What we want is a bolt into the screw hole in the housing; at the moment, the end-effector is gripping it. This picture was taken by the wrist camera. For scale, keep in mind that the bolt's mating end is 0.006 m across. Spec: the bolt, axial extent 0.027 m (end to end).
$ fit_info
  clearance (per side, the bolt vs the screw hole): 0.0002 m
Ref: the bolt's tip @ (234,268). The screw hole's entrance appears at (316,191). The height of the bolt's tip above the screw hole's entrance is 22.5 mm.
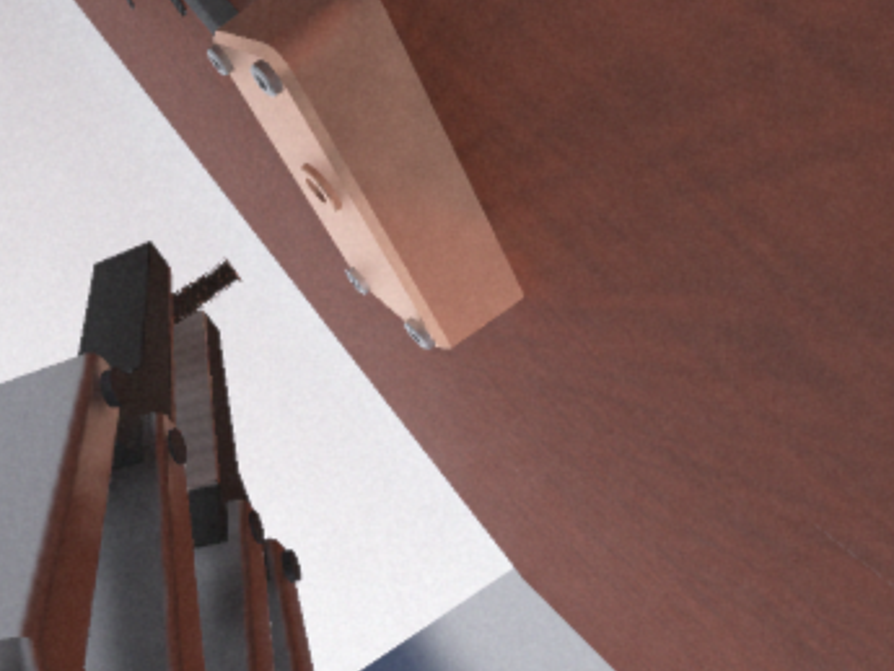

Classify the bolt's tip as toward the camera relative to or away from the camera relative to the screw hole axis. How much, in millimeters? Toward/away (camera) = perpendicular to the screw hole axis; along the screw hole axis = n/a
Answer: Can't tell exactly from this view: probably between 9 mm toward and 2 mm away. I'd look again from closer, or from another side.
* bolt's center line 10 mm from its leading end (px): (192,297)
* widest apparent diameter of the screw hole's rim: 33 px
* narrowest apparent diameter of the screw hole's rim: 6 px
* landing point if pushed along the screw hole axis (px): (328,201)
